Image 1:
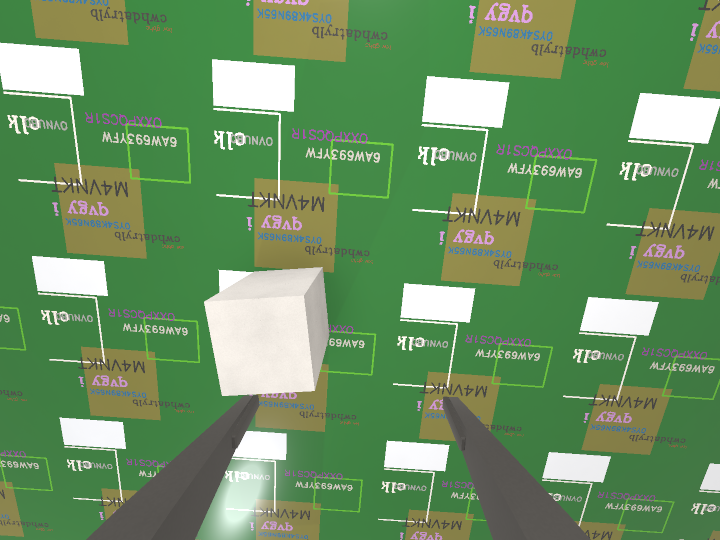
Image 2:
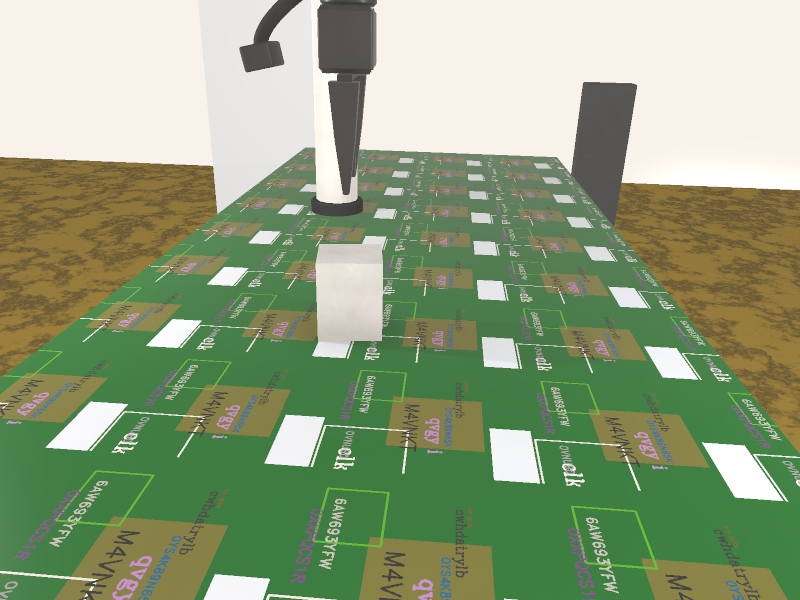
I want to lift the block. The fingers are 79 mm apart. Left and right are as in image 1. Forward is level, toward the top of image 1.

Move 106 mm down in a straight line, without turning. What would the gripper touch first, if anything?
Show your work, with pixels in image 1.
Path of the gripper's tip: [350, 400] to [356, 312]
Height above the table: 139 mm to 33 mm
After 57 mm, a finger hits the block at [290, 344].
Answer: The block
